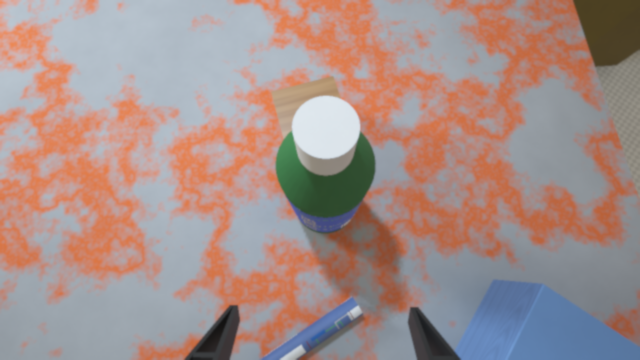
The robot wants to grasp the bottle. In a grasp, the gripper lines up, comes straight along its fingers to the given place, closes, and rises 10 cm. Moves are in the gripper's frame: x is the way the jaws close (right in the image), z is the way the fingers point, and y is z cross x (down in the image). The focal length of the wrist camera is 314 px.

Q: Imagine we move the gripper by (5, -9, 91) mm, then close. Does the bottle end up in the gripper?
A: Yes
